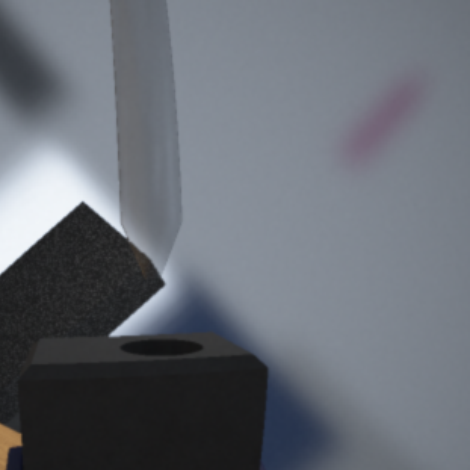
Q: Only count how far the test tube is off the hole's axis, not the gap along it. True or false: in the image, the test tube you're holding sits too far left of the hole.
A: True

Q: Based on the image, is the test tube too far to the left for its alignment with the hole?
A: Yes

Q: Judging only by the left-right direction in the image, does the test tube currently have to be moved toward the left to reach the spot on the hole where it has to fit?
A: No
